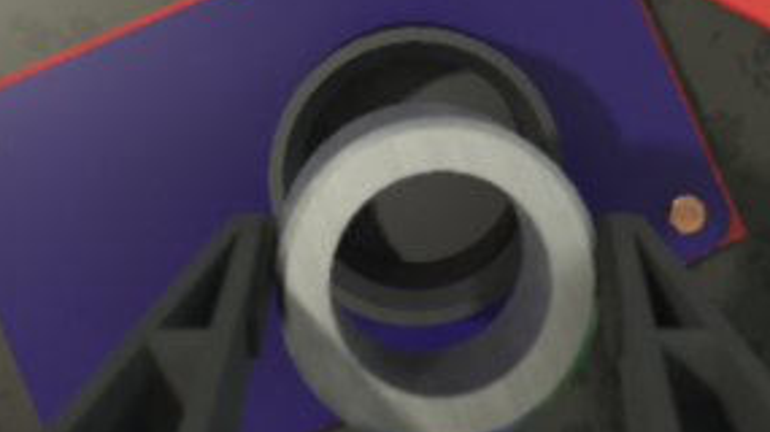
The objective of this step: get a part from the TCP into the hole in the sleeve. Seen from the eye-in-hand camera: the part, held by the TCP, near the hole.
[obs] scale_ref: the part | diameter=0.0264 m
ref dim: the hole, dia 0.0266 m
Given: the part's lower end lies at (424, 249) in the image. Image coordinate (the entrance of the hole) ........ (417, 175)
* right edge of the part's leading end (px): (568, 247)
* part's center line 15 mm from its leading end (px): (438, 278)
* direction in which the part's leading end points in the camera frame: [-0.10, 0.08, 0.99]

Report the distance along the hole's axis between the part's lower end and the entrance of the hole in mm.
Can't tell exactly from nearly end-on: about 30 to 51 mm. A side view would help.
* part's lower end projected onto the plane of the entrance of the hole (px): (417, 190)
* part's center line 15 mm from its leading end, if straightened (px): (427, 279)

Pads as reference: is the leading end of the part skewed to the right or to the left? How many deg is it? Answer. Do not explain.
left, 6 deg

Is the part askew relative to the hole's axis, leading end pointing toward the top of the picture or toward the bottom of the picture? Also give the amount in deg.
0 deg

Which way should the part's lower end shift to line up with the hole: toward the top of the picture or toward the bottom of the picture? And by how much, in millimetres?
up, 2 mm

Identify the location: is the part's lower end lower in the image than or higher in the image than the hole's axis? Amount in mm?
lower, 2 mm

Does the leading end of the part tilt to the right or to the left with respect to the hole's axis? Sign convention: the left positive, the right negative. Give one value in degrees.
3

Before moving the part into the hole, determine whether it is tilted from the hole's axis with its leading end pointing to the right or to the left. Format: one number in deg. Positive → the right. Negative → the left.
-3
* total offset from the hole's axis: 2 mm
